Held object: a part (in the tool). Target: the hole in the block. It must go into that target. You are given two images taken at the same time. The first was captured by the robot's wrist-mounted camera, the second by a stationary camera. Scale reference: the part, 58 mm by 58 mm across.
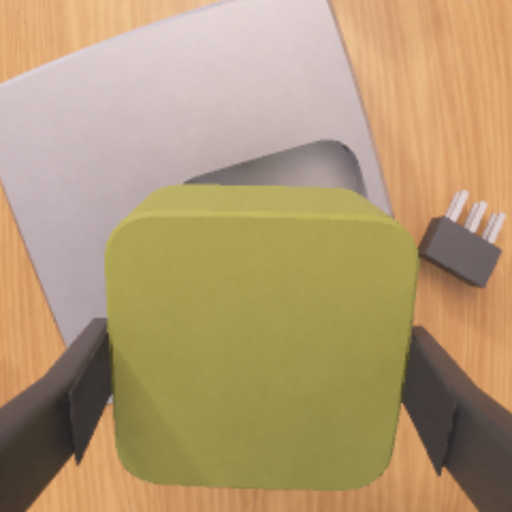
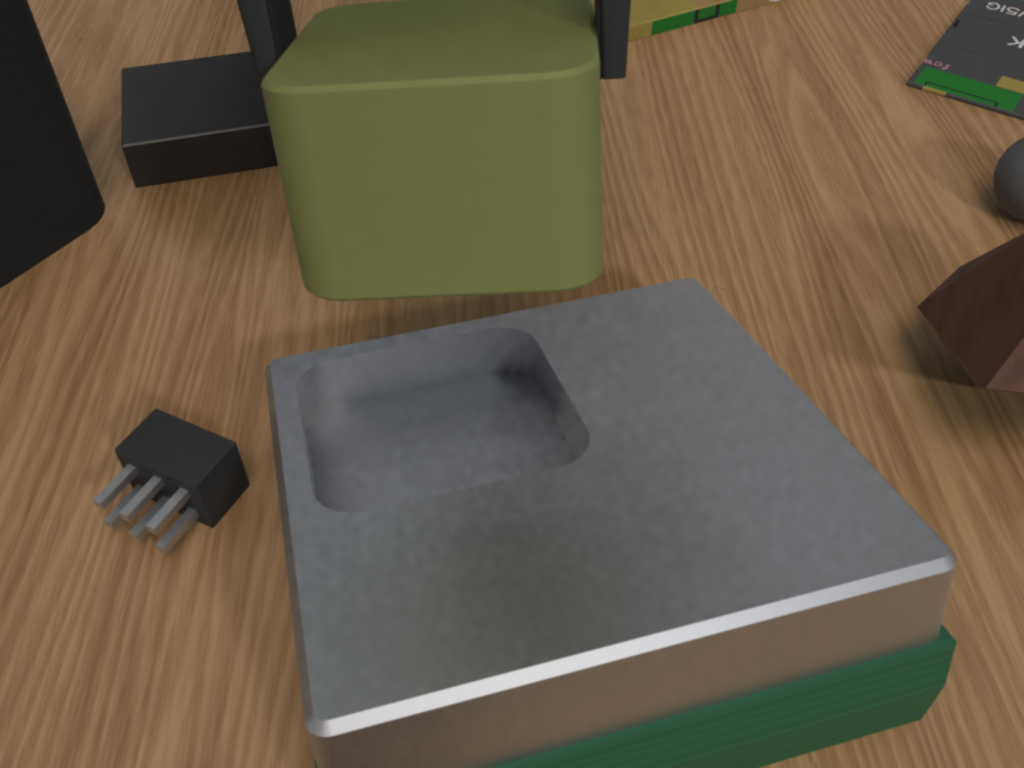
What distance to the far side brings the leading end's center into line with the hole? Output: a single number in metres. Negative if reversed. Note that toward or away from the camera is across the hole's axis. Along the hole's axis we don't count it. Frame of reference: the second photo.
-0.0017

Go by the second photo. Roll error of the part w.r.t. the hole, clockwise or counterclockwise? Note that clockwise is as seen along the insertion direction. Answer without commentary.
Clockwise

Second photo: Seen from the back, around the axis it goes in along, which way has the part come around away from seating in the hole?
Clockwise
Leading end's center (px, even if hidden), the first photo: (255, 300)
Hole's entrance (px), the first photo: (284, 250)
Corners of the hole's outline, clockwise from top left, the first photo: (163, 186), (350, 131), (394, 312), (220, 359)
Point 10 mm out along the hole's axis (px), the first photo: (286, 257)
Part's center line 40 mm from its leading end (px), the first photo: (259, 364)
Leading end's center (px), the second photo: (461, 230)
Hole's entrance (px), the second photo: (435, 408)
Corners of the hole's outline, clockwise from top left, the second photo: (292, 367), (525, 321), (603, 457), (317, 522)
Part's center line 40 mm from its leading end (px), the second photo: (440, 35)
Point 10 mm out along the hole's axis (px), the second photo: (430, 372)
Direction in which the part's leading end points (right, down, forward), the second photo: [0.07, 0.83, 0.56]
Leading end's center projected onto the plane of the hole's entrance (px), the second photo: (479, 398)
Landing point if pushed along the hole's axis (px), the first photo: (252, 259)

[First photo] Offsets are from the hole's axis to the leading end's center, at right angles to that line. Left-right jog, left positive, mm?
-10.0 mm

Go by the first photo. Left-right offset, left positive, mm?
10.0 mm

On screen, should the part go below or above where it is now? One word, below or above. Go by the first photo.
above
